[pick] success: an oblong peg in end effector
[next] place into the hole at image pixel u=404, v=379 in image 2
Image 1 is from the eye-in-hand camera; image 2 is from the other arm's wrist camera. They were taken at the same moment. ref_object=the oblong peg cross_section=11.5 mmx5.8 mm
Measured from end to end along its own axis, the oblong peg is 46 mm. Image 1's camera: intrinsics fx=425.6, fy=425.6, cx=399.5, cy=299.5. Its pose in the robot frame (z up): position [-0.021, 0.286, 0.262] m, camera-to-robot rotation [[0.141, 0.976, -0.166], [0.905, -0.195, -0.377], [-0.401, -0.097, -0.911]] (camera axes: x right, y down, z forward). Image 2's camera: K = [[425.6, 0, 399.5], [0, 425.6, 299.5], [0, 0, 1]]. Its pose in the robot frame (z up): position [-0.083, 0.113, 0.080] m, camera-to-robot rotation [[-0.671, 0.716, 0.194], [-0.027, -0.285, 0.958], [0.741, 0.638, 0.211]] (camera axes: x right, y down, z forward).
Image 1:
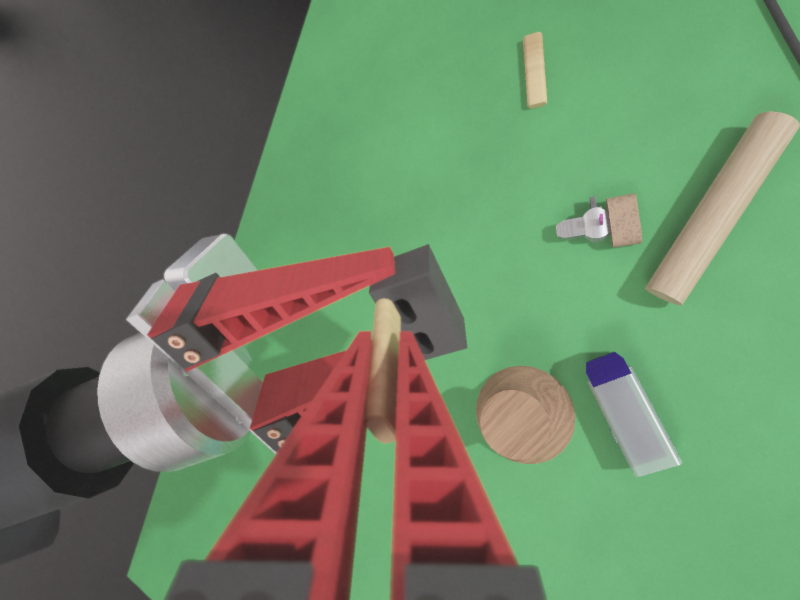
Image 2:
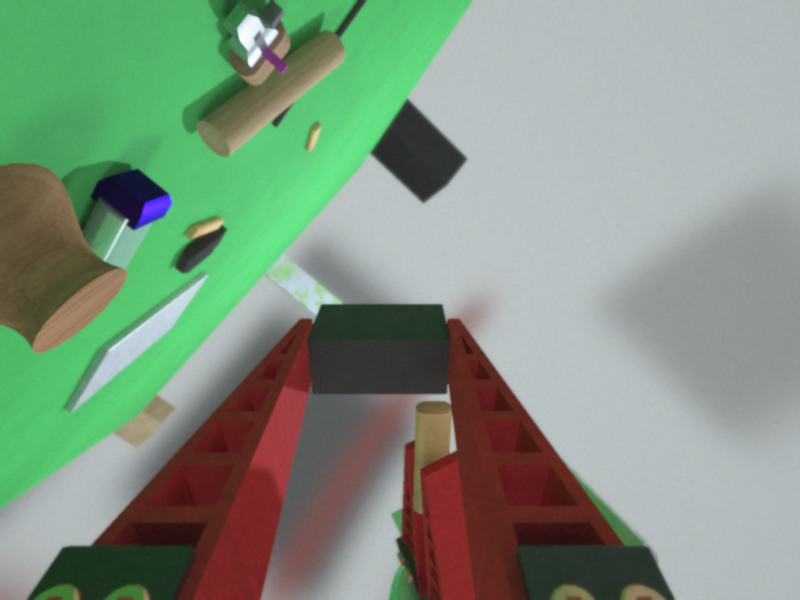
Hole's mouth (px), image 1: [404, 311]
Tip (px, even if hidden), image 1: [388, 310]
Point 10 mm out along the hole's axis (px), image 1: [403, 330]
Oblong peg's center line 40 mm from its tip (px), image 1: [382, 411]
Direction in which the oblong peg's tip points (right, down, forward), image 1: [0.02, -0.61, 0.79]
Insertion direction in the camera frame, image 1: [0.04, -0.62, 0.78]
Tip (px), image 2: [434, 405]
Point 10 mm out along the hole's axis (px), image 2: [404, 405]
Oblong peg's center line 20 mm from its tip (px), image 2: [432, 453]
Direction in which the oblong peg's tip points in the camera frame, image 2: [0.00, -0.90, -0.44]
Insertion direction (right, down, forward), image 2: [0.00, -0.91, -0.41]
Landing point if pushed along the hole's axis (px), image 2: [435, 382]
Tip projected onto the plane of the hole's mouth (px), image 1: [389, 294]

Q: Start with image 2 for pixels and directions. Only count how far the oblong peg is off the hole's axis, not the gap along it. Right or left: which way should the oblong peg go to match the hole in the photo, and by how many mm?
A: Left, 9.2 mm

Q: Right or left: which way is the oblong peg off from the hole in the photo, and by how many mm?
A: Right, 9.2 mm

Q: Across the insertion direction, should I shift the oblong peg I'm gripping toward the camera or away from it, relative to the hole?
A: I should shift it away from the camera.

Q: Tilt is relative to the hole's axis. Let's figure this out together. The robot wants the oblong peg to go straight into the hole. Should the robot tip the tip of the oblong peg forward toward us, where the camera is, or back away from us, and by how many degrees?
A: Back away from us, 2 degrees.

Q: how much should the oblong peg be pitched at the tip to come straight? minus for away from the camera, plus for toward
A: -2°

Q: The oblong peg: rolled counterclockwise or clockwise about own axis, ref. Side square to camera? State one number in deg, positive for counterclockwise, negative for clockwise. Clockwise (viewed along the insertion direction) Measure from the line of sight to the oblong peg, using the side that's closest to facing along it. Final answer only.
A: -7

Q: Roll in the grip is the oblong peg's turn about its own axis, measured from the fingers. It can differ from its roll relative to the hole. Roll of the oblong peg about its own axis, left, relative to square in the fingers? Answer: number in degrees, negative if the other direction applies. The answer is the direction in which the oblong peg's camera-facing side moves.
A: +23

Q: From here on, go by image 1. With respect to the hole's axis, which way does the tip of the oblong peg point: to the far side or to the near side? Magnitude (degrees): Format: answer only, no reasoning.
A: Far side, 1°

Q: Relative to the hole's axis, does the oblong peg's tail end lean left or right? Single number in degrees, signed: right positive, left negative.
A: +1
